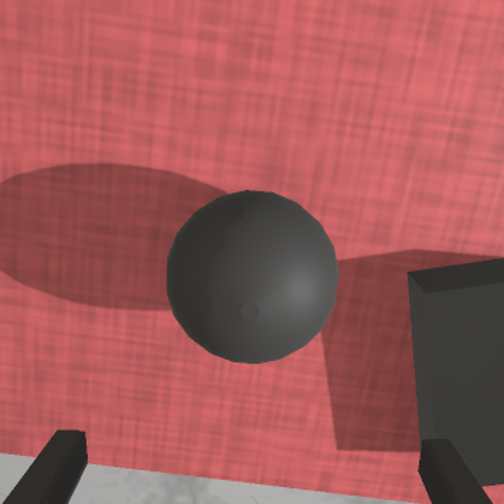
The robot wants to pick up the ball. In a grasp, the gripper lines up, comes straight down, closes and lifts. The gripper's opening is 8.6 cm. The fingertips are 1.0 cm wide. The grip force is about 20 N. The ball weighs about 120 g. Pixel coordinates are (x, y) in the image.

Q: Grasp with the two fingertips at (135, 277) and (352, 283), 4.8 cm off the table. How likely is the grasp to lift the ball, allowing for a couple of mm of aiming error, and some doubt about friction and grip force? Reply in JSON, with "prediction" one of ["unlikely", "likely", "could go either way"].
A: {"prediction": "could go either way"}
